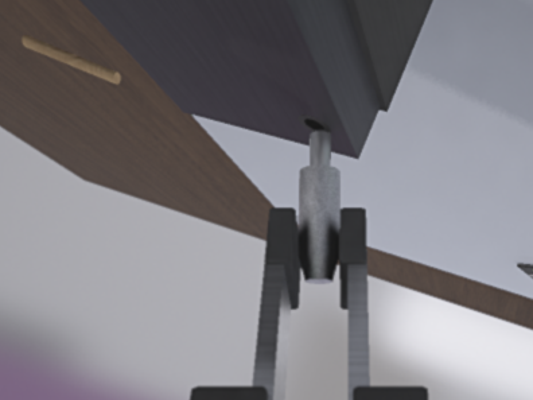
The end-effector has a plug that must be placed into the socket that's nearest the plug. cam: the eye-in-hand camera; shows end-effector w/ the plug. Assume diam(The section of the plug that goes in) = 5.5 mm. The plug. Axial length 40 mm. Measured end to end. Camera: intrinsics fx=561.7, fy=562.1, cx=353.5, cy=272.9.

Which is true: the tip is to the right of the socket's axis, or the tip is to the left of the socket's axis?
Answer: Right

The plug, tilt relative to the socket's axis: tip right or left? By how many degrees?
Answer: 21 degrees left

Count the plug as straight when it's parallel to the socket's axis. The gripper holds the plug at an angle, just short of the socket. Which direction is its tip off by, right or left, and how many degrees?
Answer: Left, 21 degrees

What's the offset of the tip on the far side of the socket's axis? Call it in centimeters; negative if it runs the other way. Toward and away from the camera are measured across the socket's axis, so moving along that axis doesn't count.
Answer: 0.09
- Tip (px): [320, 132]
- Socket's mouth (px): [314, 125]
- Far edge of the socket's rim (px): [312, 128]
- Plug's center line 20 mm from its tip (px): [319, 205]
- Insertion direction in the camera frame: [0.37, -0.91, 0.18]
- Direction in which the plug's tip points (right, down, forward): [0.00, -0.98, 0.19]
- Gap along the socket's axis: 0.09 cm
